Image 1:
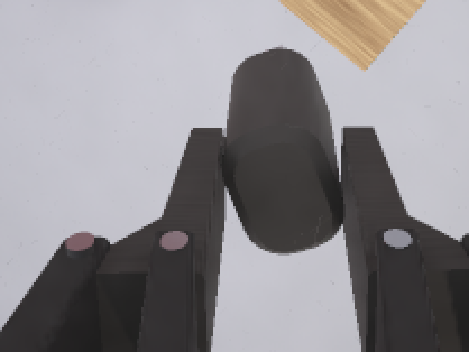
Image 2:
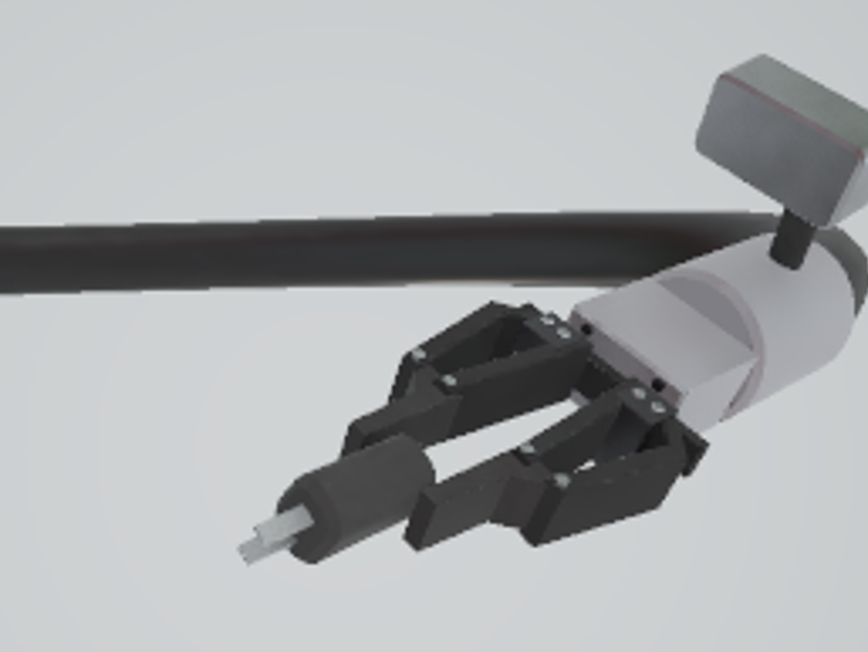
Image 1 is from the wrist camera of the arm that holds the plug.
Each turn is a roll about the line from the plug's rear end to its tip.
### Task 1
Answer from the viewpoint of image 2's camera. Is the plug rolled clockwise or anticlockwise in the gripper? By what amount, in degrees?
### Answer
19° clockwise
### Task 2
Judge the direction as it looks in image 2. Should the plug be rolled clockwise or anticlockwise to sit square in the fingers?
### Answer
Anticlockwise
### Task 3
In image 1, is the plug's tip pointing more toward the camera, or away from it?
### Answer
Away
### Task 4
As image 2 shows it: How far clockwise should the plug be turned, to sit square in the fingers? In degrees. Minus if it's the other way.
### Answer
-19
